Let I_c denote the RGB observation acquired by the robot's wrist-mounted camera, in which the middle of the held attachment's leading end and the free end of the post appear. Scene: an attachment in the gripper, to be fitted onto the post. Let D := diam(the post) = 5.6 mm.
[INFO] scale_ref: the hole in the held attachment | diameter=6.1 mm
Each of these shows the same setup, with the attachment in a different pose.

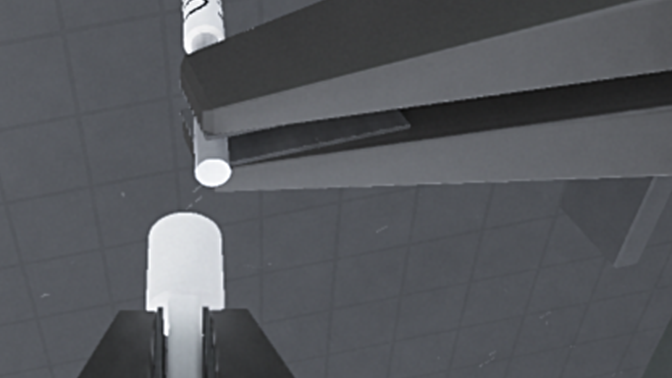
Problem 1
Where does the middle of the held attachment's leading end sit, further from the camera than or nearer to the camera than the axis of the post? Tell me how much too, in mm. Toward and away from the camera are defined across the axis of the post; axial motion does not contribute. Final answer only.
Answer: Further, 5 mm

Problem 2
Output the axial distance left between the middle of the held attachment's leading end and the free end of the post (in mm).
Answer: 10 mm

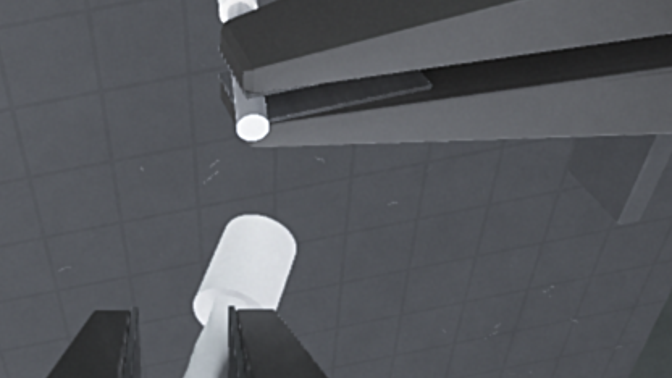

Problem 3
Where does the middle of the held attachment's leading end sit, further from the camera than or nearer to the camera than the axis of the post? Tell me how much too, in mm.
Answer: Further, 1 mm

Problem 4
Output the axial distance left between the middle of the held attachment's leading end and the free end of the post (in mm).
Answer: 28 mm

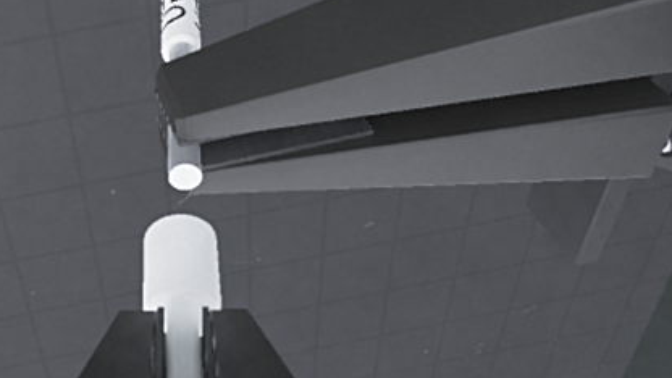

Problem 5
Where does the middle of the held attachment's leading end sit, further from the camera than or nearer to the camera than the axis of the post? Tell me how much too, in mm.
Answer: 0 mm

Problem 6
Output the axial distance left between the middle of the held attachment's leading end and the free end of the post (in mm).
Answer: 16 mm

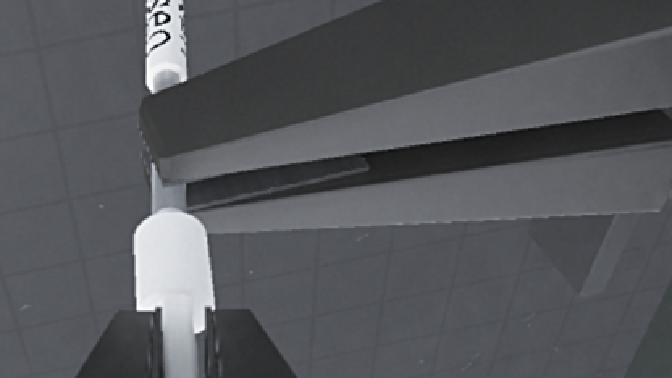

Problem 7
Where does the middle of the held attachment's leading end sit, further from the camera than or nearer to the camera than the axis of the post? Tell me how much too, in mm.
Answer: 0 mm

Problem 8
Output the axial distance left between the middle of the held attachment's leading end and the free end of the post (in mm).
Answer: 4 mm

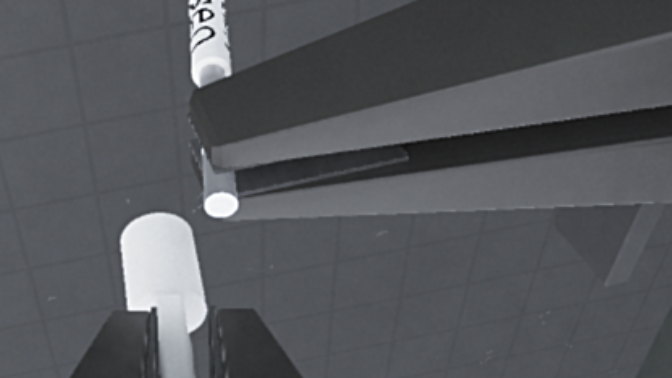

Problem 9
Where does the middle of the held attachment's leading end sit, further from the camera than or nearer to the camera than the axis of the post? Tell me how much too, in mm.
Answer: Nearer, 4 mm

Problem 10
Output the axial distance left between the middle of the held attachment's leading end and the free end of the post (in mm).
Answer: 12 mm

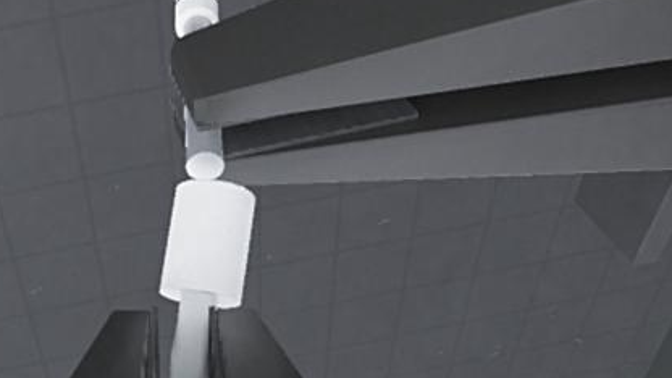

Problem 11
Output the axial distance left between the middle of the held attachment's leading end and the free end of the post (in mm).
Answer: 6 mm

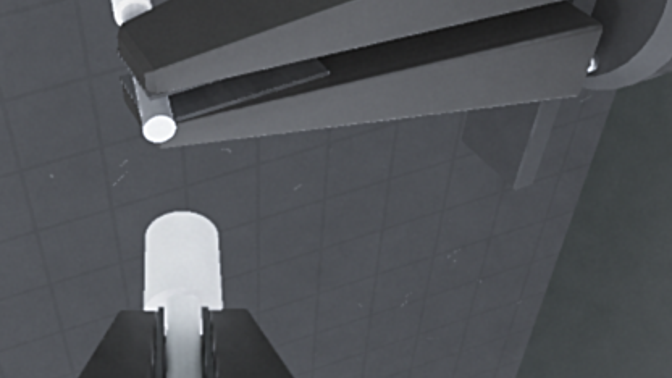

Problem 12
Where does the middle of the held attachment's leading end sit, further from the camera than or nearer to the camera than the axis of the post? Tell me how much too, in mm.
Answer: Further, 3 mm

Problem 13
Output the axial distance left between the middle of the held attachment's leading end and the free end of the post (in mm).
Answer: 24 mm

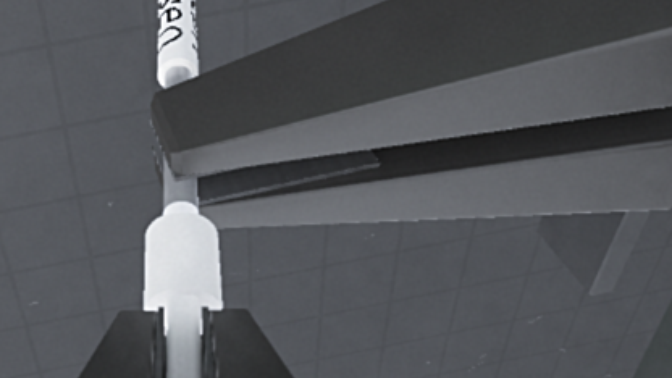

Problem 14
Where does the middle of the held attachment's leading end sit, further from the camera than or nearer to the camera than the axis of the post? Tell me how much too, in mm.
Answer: 0 mm

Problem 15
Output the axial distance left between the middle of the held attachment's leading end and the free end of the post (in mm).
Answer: 5 mm
